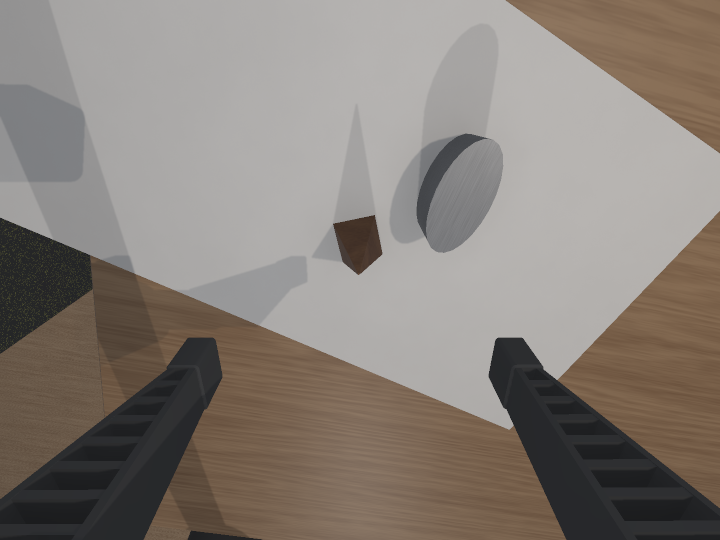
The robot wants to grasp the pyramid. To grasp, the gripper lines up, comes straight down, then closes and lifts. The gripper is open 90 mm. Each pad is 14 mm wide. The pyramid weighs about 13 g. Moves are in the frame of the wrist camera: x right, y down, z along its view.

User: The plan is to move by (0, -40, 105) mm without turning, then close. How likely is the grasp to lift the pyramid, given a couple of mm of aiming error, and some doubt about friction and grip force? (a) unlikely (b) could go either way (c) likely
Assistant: c
